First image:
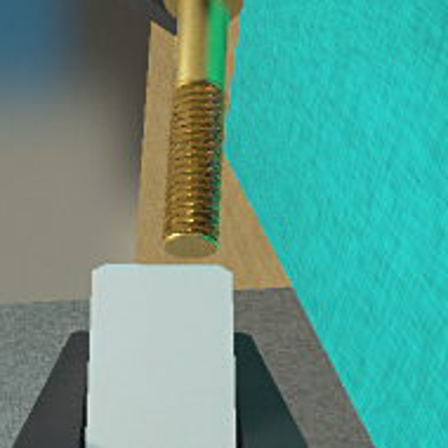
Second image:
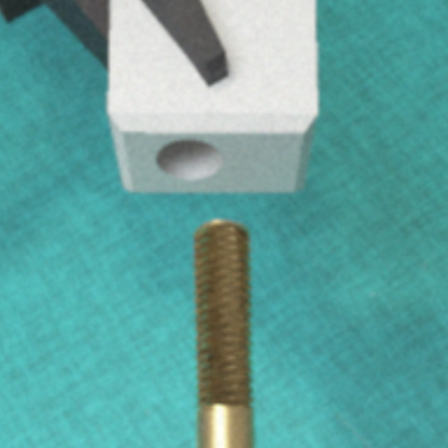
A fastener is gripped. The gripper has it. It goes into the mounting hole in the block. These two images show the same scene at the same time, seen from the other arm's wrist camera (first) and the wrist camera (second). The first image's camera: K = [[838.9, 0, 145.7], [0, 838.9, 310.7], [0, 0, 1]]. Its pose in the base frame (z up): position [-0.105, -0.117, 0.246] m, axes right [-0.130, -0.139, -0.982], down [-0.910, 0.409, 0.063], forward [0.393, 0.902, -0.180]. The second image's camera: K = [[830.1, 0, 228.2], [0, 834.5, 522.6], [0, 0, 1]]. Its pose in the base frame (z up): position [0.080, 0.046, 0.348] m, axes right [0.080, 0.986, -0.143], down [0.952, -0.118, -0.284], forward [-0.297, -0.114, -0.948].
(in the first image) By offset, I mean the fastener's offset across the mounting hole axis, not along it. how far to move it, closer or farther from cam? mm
closer, 7 mm

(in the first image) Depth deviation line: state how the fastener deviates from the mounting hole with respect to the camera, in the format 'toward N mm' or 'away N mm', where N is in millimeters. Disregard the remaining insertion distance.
away 7 mm

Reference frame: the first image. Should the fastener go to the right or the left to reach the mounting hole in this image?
The left

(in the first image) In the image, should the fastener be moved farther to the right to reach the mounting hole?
No

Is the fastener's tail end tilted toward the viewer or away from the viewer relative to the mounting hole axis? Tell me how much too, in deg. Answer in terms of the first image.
away, 1°

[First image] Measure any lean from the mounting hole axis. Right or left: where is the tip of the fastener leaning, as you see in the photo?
left

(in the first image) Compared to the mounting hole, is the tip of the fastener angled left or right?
Left.

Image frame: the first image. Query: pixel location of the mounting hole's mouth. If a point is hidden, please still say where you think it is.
(154, 288)

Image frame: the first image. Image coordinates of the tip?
(190, 248)

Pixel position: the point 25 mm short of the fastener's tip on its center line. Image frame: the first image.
(195, 142)

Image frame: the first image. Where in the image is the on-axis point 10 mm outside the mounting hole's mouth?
(155, 241)

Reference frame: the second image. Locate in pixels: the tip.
(221, 232)

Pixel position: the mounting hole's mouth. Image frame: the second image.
(189, 160)

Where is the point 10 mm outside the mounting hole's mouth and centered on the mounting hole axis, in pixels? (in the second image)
(189, 207)

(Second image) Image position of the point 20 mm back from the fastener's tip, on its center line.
(223, 329)

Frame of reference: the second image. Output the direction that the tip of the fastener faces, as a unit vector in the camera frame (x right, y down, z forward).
[-0.02, -0.99, 0.10]

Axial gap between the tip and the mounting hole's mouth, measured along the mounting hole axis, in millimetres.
11 mm

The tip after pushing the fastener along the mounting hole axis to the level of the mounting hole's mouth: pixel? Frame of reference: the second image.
(221, 180)

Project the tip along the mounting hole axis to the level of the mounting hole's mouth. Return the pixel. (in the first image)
(190, 300)

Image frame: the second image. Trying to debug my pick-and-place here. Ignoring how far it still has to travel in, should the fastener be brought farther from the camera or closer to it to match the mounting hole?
Closer

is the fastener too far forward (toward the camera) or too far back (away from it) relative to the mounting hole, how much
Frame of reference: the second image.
too far back, 7 mm
